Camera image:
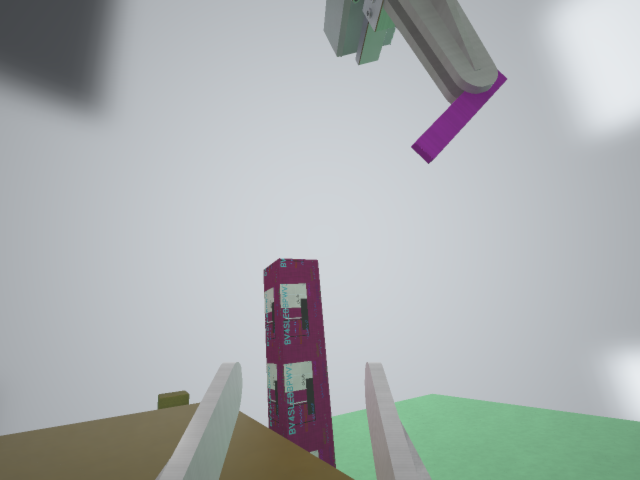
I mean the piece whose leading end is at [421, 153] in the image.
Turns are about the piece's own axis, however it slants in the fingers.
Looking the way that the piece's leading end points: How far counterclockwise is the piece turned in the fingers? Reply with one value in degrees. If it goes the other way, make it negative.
8
